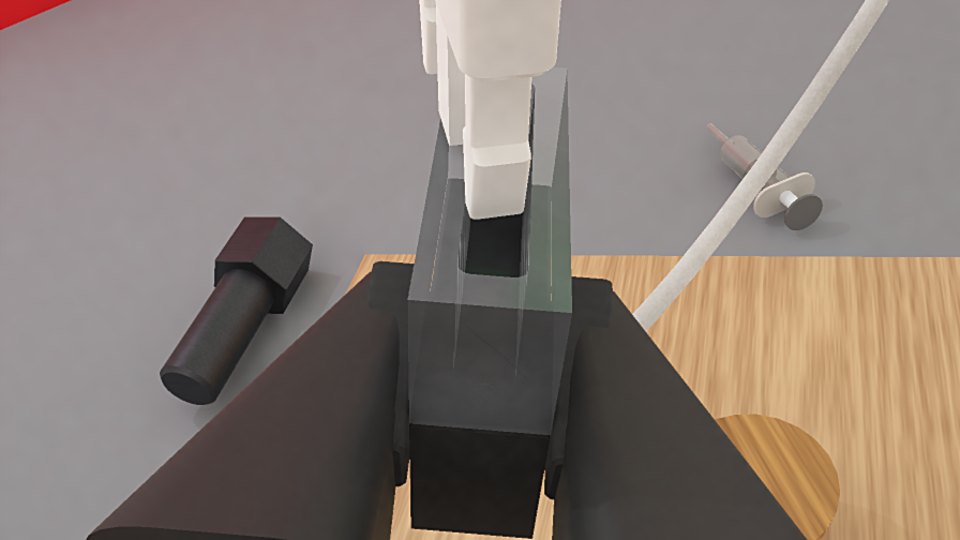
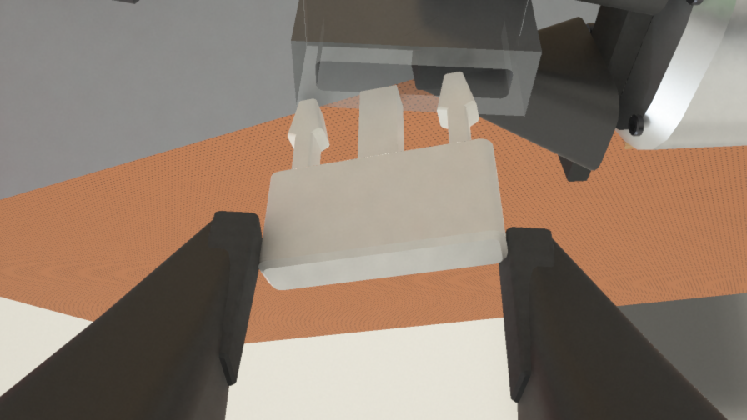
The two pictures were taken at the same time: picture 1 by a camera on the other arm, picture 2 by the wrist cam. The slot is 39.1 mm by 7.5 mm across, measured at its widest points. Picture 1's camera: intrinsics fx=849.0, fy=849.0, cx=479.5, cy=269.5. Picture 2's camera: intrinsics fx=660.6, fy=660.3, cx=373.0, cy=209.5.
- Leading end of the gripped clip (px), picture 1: (468, 128)
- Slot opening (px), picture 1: (501, 164)
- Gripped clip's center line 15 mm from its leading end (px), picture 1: (468, 17)
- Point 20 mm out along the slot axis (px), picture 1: (513, 6)
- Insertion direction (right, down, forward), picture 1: [-0.05, 0.73, 0.68]
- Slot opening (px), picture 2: (413, 80)
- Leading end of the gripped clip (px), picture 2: (381, 97)
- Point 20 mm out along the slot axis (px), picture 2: (413, 150)
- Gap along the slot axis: 1 mm
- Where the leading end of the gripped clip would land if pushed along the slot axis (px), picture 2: (381, 95)
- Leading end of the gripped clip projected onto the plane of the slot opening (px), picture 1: (468, 132)
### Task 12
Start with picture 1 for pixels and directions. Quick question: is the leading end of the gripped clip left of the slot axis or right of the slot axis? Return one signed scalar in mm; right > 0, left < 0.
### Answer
-4
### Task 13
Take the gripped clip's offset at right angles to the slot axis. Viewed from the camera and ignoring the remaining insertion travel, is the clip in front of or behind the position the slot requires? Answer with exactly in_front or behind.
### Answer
behind
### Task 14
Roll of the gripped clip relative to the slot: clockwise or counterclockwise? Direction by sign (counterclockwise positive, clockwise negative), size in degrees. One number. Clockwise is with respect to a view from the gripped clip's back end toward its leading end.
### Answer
15
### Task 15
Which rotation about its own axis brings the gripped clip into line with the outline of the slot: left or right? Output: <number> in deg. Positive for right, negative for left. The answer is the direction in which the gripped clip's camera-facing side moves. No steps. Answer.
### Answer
-15
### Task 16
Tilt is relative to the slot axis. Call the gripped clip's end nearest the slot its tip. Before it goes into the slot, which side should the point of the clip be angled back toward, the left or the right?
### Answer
It should be angled back toward the left.
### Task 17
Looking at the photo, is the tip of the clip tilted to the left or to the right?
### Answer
To the right.
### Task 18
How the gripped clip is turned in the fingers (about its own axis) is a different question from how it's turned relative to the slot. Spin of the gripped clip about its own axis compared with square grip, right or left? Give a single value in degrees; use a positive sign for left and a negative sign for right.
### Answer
-15
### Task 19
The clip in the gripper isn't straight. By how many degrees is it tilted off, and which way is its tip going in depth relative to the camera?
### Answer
2°, tip away from the camera
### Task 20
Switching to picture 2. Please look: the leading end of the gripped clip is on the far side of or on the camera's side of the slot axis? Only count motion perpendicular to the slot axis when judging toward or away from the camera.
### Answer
Far side
